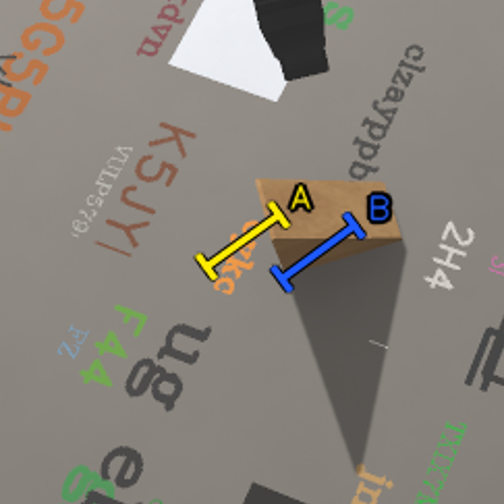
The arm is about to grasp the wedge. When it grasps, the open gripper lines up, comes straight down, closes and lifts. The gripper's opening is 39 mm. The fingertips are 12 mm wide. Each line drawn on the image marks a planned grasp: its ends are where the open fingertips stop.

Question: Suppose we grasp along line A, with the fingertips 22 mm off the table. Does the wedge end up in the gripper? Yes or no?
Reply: No
